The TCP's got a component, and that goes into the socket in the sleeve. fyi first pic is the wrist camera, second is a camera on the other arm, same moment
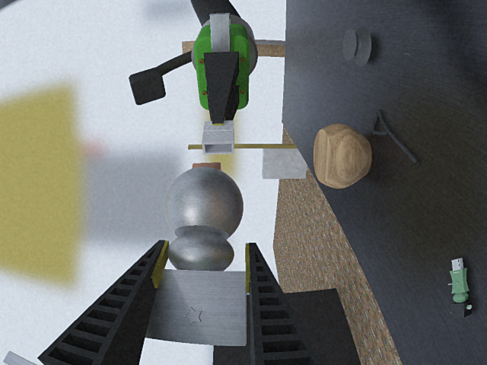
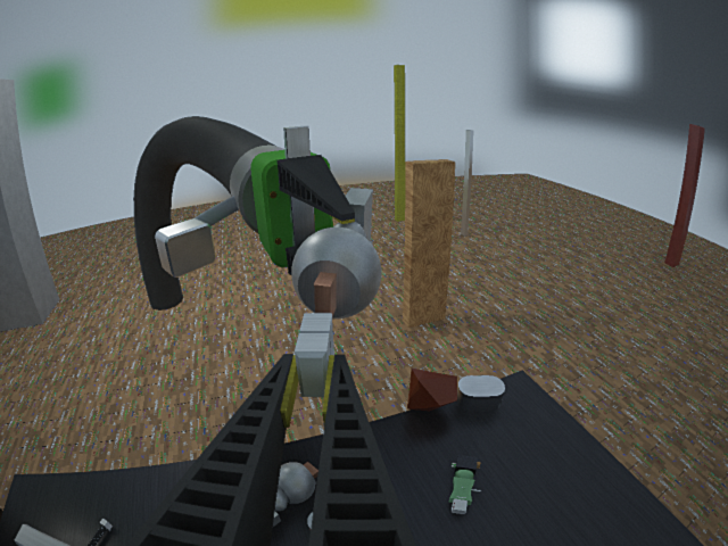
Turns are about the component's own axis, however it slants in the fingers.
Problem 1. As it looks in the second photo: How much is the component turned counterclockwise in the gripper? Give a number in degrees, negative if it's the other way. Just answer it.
-3
